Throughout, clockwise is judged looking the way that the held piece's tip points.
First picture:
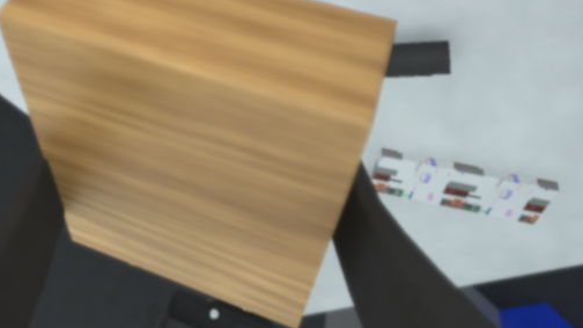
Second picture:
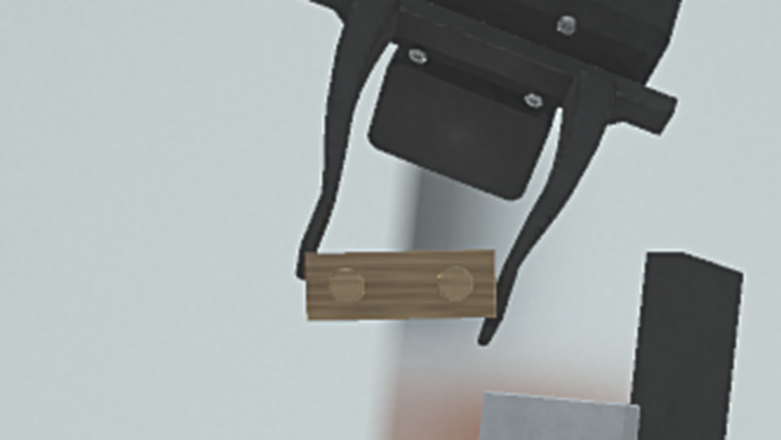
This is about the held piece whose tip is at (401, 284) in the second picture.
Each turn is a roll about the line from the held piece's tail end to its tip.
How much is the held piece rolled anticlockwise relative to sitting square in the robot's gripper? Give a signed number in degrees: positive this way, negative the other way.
-21
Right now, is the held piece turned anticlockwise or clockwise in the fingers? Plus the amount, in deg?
Clockwise, 21°
